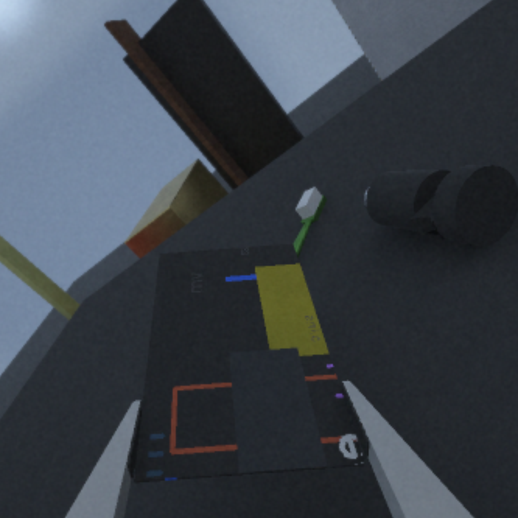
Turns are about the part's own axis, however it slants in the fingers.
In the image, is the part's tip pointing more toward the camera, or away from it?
away
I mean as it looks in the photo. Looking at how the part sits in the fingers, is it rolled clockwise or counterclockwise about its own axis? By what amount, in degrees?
1.9 degrees clockwise
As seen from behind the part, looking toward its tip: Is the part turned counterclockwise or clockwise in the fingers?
clockwise
